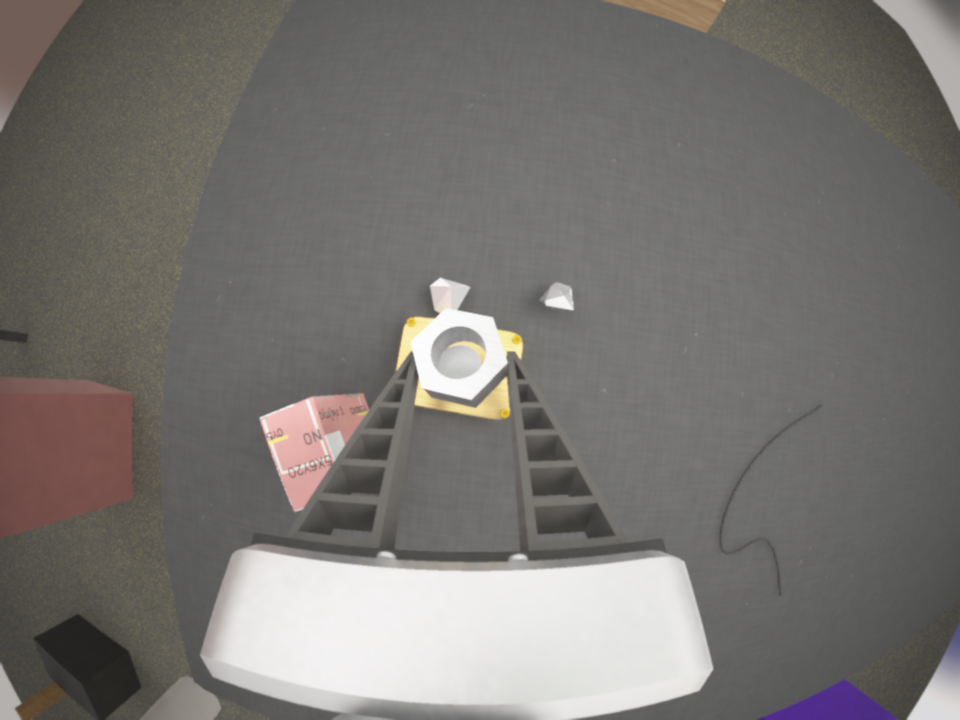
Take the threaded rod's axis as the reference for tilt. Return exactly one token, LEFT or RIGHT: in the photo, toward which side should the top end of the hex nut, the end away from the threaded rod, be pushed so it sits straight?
RIGHT
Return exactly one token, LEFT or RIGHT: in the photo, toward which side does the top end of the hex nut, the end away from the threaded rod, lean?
LEFT
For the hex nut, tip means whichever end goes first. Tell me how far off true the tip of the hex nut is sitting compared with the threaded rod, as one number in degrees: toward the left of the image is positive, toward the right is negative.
-5°
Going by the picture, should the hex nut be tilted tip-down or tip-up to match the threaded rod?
tip-up
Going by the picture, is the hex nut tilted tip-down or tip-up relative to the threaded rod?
tip-down
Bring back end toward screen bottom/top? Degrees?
Toward screen bottom, 14°
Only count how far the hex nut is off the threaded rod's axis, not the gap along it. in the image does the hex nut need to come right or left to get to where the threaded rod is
left
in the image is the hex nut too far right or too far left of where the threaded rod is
too far right
